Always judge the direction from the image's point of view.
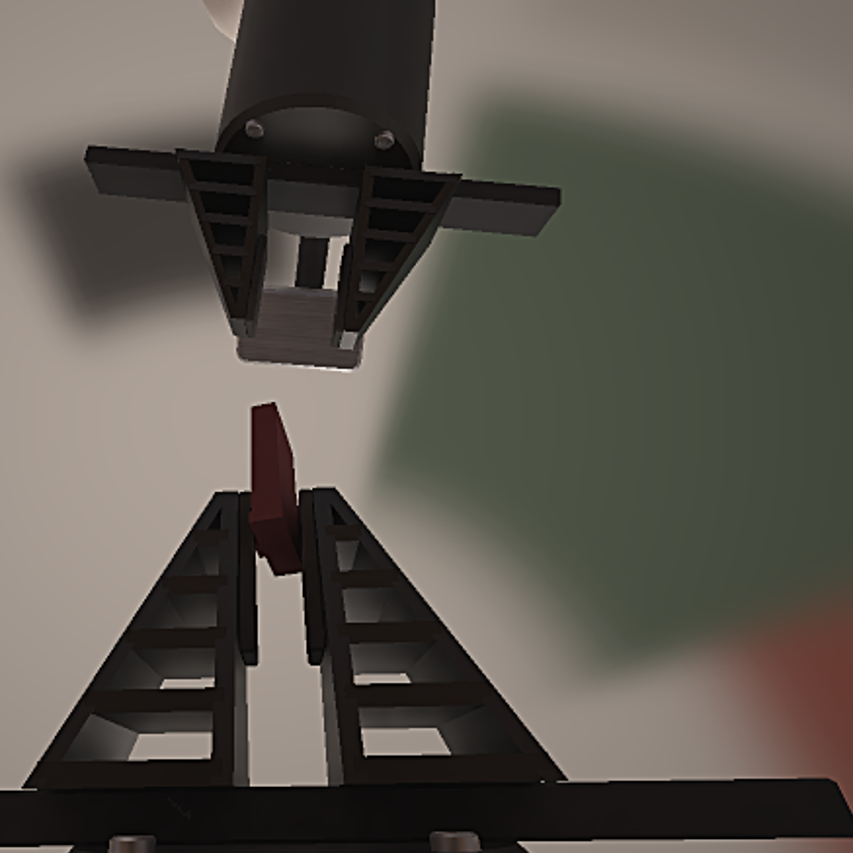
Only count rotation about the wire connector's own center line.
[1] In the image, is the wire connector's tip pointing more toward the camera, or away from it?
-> away
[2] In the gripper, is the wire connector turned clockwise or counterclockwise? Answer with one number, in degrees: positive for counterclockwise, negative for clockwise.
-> 12
